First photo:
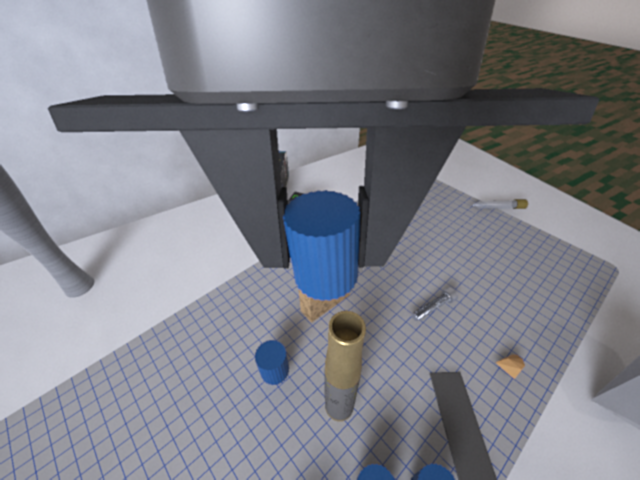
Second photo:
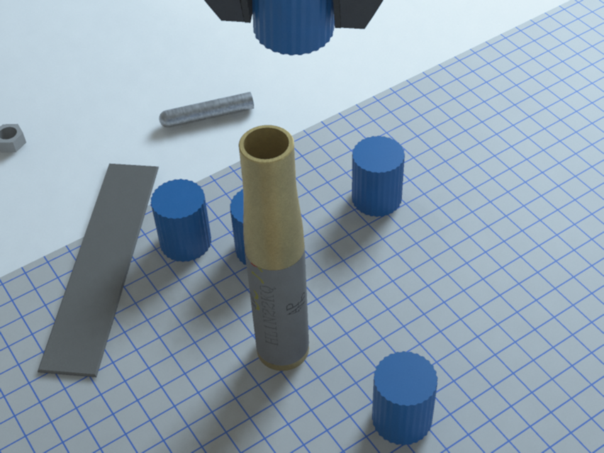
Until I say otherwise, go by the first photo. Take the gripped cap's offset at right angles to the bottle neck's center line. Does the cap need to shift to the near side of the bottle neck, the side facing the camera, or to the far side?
far
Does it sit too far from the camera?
No.
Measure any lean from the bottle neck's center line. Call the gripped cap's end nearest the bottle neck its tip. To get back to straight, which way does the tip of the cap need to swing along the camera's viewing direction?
Away from the camera
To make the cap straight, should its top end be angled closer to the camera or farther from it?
It should be angled closer to the camera.
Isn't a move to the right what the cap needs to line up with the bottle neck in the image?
Yes
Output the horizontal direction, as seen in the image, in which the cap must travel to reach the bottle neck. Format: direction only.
right
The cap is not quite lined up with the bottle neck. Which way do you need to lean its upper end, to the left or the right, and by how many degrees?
To the right, 3°
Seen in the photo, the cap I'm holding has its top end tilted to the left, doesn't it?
Yes
